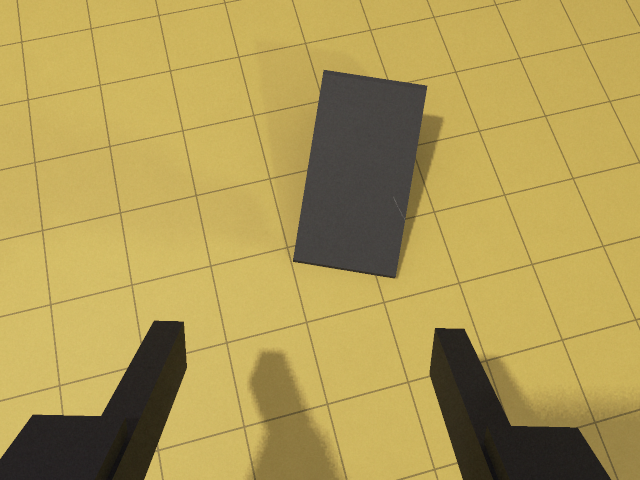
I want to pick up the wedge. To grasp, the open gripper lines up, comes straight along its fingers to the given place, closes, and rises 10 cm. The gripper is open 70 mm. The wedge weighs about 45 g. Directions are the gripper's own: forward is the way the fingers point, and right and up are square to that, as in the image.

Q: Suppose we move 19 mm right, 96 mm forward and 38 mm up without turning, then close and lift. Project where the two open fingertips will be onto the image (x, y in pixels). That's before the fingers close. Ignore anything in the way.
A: [276, 143] and [442, 149]

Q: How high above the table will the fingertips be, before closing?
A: 9 mm

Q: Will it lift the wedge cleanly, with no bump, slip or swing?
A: Yes.

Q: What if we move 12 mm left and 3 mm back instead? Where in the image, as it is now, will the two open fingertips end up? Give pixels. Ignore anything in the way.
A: [140, 349] and [392, 355]

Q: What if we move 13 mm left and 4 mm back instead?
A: [133, 351] and [386, 357]

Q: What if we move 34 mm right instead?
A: [307, 347] and [551, 353]

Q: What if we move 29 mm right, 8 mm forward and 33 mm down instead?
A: [287, 422] and [506, 427]

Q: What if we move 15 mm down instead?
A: [188, 389] and [426, 395]

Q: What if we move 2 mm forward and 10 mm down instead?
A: [189, 370] and [426, 376]

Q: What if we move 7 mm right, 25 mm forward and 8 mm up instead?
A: [222, 282] and [439, 288]

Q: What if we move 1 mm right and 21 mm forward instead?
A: [204, 308] and [423, 314]
